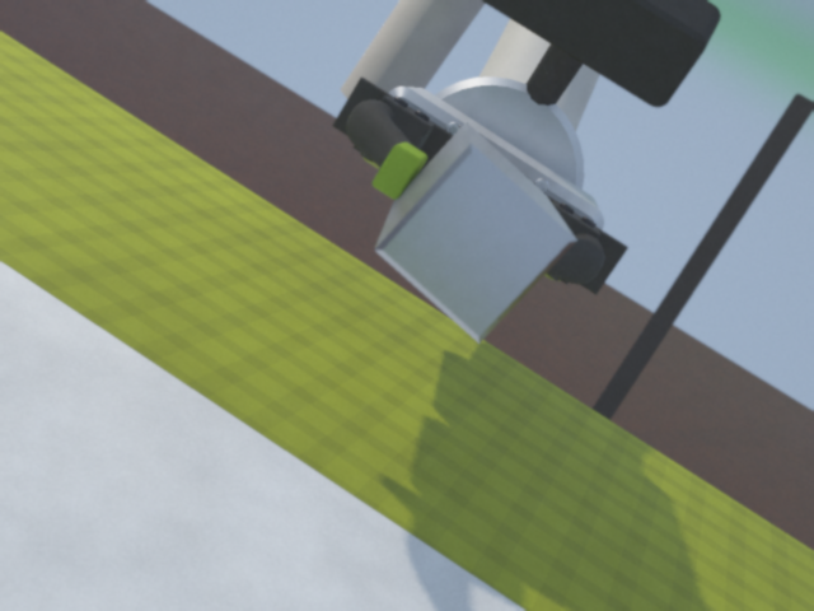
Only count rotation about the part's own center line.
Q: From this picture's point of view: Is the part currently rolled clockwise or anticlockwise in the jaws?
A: Clockwise
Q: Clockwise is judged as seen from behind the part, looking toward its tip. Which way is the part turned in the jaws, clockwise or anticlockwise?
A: Anticlockwise
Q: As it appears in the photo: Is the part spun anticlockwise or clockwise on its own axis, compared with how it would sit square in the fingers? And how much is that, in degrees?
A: 10.1° clockwise
